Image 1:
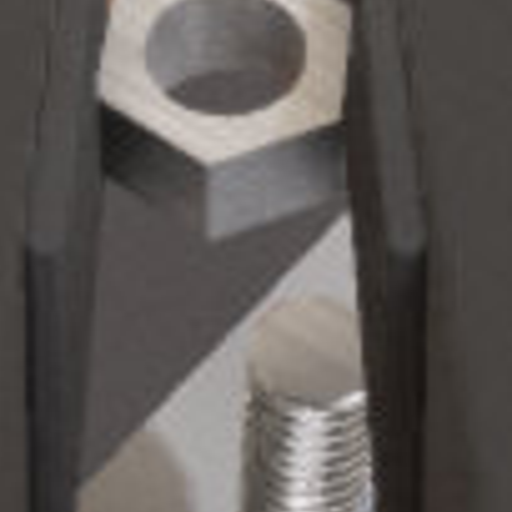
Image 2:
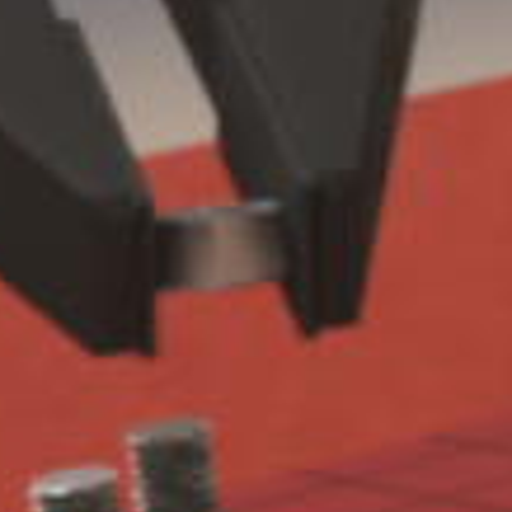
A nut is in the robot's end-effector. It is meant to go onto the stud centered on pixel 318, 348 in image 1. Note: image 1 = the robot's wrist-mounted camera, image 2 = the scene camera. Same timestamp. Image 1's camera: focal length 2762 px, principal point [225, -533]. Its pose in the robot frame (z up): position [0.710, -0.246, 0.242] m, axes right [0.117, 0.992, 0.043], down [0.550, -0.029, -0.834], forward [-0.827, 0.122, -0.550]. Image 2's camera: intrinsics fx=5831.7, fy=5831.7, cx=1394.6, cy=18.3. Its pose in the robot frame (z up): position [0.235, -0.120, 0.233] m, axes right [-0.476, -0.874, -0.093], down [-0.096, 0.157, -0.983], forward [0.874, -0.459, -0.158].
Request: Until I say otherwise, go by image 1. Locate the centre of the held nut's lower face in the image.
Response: [225, 132]

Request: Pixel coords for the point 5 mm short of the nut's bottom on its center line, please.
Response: [225, 52]

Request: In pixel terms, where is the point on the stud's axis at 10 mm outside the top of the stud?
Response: [333, 184]

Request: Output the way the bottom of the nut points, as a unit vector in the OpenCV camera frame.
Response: [0.00, 0.79, 0.62]

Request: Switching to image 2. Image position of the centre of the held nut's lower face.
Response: [216, 283]

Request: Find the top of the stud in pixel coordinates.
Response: [167, 428]

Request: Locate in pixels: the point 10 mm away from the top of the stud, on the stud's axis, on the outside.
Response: [149, 290]

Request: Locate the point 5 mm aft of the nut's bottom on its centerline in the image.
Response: [209, 213]

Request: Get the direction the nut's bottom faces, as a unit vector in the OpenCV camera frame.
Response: [0.08, 0.99, 0.06]

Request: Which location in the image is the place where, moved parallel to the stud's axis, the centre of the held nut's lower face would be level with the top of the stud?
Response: [234, 423]

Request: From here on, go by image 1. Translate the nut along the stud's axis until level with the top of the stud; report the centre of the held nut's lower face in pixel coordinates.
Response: [215, 299]

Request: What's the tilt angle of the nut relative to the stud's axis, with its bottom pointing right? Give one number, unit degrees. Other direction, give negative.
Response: 2

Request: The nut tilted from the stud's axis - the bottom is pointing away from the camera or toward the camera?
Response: away

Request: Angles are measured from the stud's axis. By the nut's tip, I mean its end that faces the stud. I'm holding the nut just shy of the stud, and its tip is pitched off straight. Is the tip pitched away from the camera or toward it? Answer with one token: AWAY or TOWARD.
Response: AWAY

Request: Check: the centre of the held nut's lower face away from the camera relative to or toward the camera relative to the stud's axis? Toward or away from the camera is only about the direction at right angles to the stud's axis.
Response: away

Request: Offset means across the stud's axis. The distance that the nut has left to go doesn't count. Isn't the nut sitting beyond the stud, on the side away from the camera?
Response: Yes
